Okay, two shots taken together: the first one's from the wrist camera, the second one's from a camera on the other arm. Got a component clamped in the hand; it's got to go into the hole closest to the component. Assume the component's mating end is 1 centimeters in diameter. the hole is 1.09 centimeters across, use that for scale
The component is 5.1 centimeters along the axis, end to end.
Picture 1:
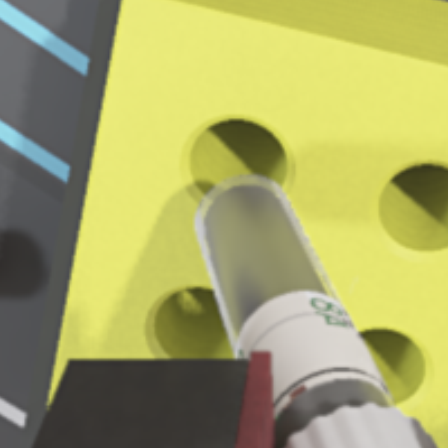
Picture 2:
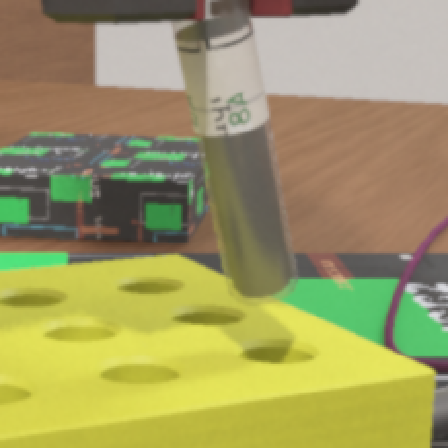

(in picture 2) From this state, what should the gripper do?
Swing the component's tail end 12 degrees to the right and 13 degrees away from the viewer, pivoting on its leading end. Move the component 2.0 mm to the right. Then slide it straight in.
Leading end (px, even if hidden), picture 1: (242, 215)
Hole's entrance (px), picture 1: (237, 168)
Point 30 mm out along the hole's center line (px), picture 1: (193, 315)
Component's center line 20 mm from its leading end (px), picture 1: (283, 314)
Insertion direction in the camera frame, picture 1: [0.02, -0.33, 0.94]
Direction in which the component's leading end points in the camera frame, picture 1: [-0.28, -0.31, 0.91]
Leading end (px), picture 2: (264, 290)
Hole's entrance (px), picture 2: (276, 350)
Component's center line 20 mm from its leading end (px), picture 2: (238, 157)
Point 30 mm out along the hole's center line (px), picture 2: (284, 139)
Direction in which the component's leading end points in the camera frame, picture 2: [0.20, 0.85, 0.48]
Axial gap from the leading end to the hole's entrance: 8.9 mm
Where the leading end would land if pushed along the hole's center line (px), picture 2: (262, 350)
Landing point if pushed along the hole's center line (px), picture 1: (252, 178)

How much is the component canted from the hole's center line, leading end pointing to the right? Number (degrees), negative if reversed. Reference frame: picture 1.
-16

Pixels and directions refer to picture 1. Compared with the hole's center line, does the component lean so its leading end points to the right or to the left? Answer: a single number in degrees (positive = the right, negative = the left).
-16
